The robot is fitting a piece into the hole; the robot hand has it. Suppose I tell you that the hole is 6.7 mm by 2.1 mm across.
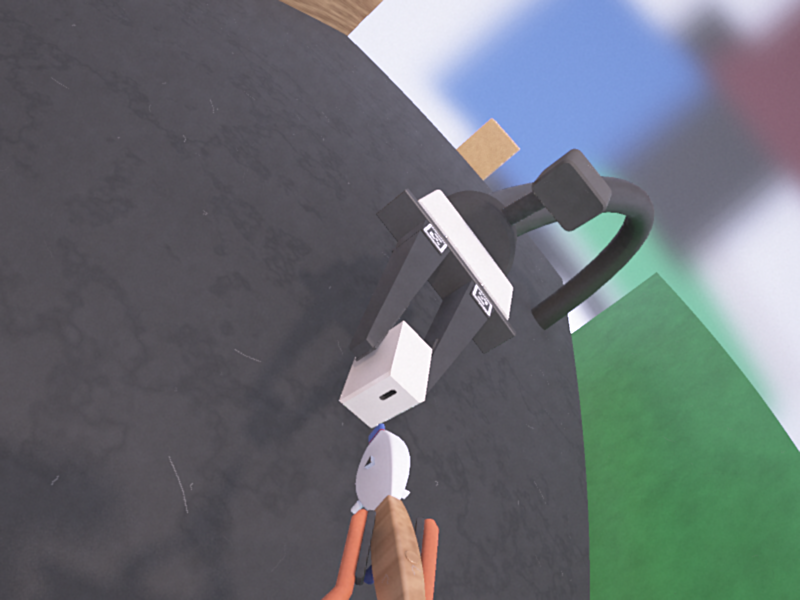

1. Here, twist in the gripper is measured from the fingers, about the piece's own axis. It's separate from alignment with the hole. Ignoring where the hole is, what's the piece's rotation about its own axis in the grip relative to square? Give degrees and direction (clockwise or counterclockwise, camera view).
29° clockwise
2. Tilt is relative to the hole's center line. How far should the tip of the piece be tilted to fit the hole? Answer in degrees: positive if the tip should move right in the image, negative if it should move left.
+11°
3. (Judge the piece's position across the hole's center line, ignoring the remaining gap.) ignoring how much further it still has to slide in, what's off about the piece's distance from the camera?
it's too far
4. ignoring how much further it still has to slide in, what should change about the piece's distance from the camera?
make it closer
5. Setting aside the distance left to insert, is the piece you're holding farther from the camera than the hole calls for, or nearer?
Farther
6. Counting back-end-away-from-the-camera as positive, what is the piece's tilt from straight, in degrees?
-21 degrees
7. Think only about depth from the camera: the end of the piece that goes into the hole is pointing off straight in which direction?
Away from the camera
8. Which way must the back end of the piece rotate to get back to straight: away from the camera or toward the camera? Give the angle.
Away from the camera, 21°
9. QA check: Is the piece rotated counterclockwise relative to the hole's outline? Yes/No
Yes
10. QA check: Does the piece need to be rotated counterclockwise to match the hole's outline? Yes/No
No
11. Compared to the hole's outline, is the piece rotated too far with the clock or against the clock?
against
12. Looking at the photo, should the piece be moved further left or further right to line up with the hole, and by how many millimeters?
Further right, 1 mm
